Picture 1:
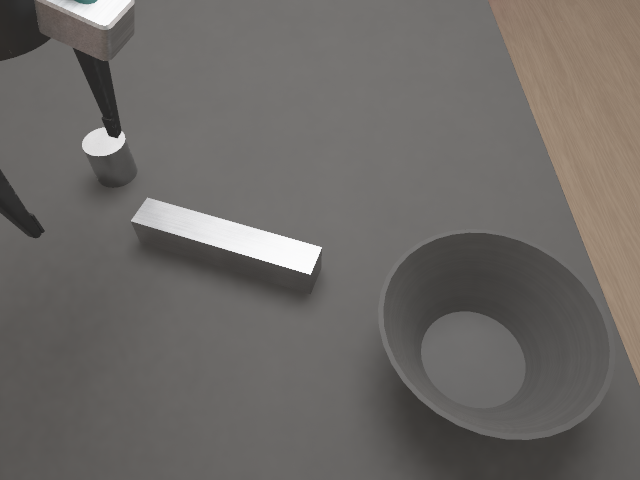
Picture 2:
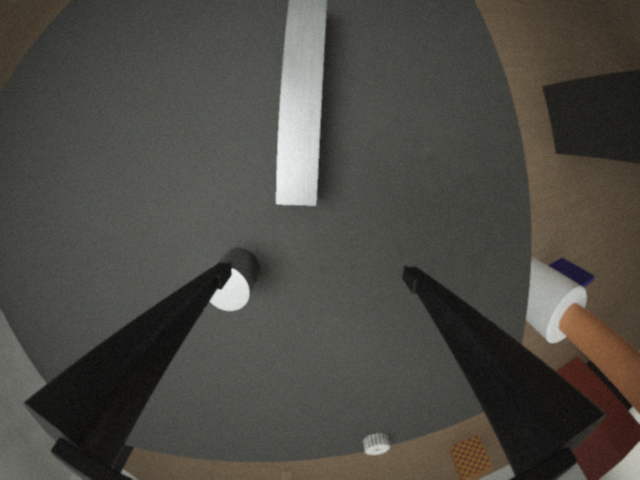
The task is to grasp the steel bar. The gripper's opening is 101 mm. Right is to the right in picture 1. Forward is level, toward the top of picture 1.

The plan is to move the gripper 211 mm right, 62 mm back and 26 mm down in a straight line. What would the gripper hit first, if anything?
Nothing
